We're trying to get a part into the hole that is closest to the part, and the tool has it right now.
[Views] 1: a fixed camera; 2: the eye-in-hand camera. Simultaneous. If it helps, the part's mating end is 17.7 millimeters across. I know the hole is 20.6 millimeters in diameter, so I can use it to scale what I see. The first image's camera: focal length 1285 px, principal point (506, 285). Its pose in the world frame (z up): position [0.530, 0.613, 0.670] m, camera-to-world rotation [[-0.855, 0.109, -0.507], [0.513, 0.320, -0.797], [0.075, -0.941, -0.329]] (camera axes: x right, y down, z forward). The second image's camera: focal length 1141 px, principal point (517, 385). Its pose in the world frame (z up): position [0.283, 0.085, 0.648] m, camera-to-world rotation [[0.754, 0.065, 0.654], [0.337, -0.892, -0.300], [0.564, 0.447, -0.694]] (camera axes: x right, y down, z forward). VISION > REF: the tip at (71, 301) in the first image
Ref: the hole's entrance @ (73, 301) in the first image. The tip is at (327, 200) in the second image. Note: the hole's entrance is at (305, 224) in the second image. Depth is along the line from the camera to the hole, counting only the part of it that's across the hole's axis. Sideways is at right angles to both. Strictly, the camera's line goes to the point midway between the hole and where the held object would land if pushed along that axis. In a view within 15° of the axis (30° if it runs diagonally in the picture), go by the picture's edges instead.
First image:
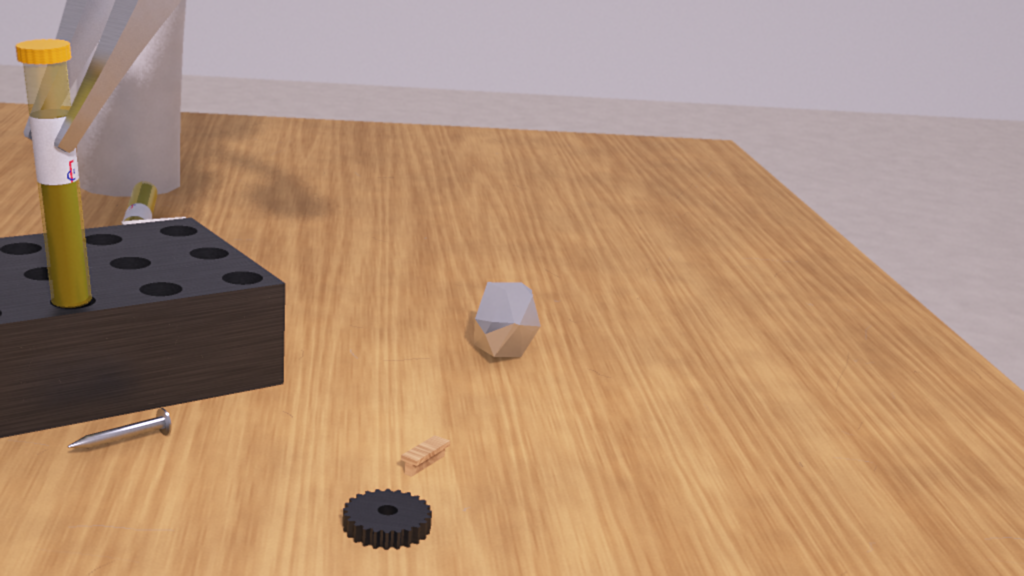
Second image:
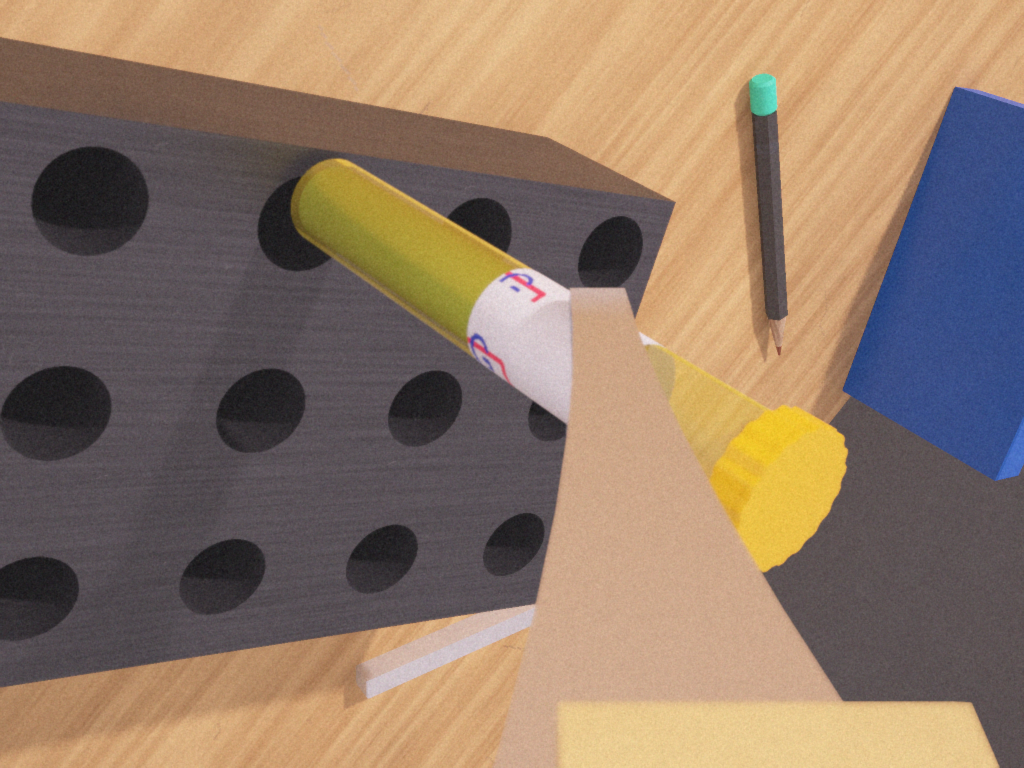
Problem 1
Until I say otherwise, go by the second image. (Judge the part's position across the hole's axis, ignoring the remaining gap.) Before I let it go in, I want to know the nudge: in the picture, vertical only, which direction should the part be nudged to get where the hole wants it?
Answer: Down

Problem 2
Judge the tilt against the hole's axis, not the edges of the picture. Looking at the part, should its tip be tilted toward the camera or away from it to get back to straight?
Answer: away

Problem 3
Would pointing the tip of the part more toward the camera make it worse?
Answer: Yes

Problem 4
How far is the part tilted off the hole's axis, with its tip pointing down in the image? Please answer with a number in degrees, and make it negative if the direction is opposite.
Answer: 2

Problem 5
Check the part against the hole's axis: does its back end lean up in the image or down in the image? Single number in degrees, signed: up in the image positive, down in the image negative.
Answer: 2
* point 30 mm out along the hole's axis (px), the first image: (70, 240)
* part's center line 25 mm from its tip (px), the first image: (66, 250)
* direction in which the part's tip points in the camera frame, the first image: [-0.02, 0.93, 0.38]
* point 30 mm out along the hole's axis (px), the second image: (376, 281)
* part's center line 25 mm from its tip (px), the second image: (396, 244)
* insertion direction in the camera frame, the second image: [-0.56, -0.45, 0.69]
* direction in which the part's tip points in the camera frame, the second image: [-0.62, -0.44, 0.65]
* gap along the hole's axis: 2.4 mm
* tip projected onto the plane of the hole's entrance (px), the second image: (322, 196)
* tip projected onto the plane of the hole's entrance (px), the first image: (72, 306)

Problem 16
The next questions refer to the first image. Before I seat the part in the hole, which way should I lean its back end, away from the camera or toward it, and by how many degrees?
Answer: Away from the camera, by 2 degrees.

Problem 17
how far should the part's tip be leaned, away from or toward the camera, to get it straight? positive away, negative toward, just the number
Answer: -2°

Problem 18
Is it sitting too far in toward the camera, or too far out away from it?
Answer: Too far in toward the camera

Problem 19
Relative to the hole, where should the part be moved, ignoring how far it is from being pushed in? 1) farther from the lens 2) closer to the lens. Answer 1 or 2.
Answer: 1
